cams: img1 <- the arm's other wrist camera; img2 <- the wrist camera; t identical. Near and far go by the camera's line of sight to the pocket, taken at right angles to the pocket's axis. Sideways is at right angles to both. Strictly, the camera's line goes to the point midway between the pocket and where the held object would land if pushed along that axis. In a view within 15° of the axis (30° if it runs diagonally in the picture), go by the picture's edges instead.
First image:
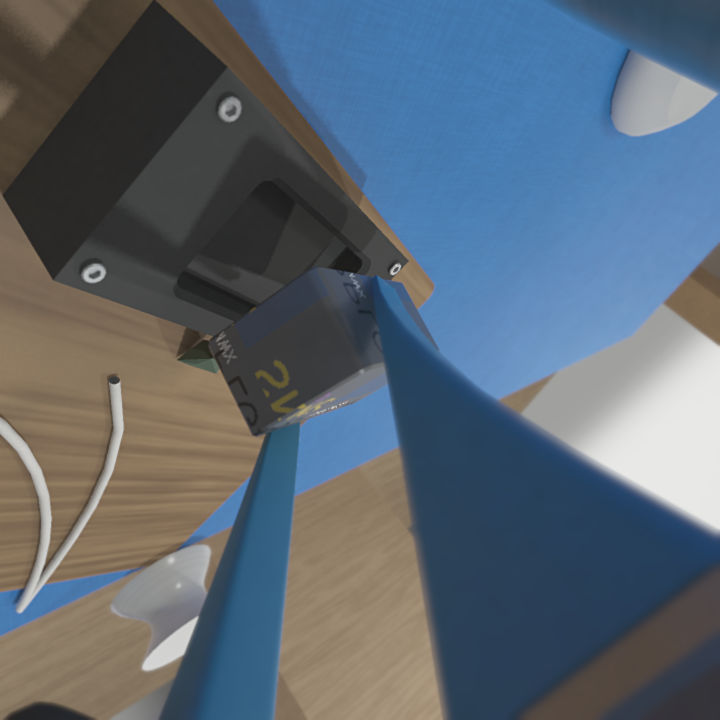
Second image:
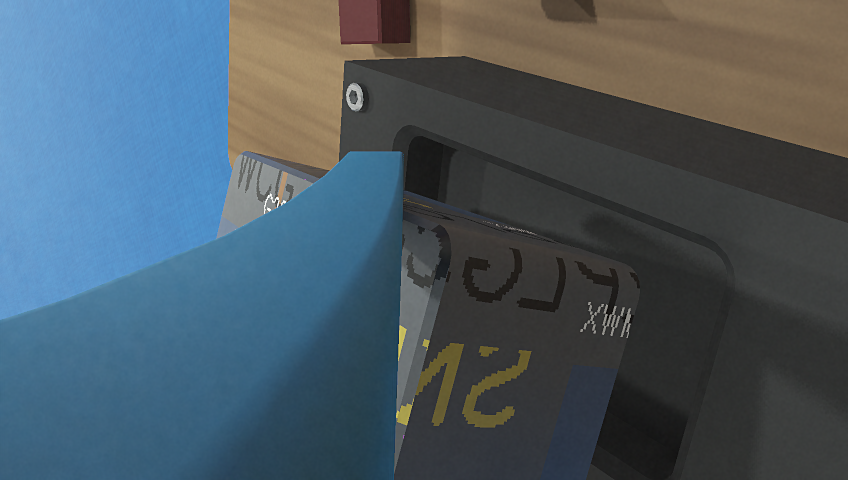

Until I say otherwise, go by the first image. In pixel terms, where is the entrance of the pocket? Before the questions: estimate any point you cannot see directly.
(286, 276)
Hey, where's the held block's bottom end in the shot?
(316, 308)
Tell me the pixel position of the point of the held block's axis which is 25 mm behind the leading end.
(359, 389)
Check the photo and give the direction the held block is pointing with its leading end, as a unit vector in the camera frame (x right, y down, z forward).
[-0.46, -0.87, 0.14]
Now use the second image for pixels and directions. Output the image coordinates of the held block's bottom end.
(449, 337)
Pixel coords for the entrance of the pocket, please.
(515, 293)
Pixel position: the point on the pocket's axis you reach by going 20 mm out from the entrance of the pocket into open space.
(418, 327)
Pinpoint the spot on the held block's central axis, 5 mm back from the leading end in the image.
(419, 334)
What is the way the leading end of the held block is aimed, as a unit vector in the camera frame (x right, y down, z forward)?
[0.82, 0.16, 0.55]
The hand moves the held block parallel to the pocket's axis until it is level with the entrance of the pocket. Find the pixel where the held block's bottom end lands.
(530, 307)
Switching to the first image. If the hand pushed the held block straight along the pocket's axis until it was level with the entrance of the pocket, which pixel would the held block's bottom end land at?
(282, 270)
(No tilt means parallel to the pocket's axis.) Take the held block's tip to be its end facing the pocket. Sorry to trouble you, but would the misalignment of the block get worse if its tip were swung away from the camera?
No
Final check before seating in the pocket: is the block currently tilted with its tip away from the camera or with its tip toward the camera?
It is tilted with its tip 16° toward the camera.
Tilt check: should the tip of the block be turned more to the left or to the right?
left
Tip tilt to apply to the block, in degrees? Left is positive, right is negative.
+13°
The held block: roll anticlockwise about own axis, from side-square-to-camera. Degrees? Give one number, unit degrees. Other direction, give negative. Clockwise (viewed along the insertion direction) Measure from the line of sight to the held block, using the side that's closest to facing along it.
24
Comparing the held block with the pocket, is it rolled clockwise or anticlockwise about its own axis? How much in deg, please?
Anticlockwise, 8 deg
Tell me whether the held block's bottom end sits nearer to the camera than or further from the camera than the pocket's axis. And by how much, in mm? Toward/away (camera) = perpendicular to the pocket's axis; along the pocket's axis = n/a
Nearer, 3 mm
